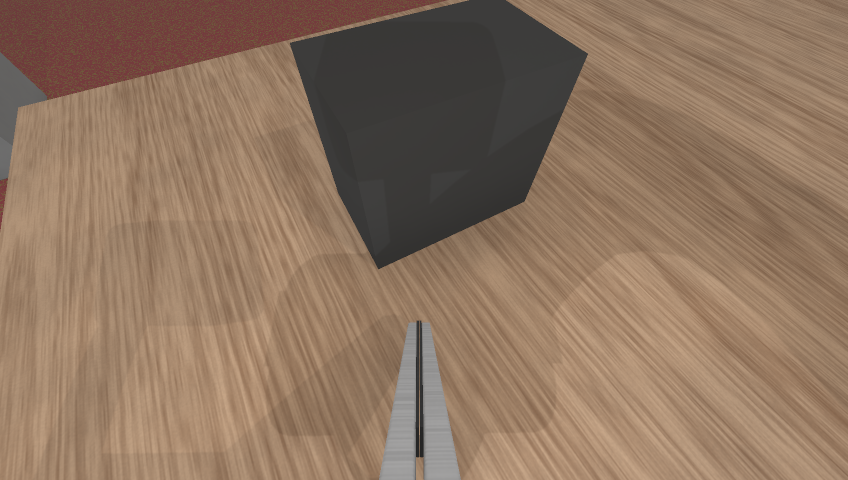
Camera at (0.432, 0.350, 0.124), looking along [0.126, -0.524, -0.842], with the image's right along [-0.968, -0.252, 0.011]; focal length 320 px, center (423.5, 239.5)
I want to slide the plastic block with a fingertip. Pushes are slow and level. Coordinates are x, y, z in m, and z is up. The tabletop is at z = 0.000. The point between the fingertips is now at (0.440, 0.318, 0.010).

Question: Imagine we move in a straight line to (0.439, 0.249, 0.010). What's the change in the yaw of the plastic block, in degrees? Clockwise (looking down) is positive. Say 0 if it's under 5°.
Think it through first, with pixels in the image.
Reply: The push goes from (419, 332) to (459, 192).
In the image, it goes mostly up.
The center of mass is at (433, 140). Projected to the push's height, it's at (431, 183).
The push's line passes right of the center of mass.
Pushing up, right of the center of mass, turns it counterclockwise.
Answer: -16
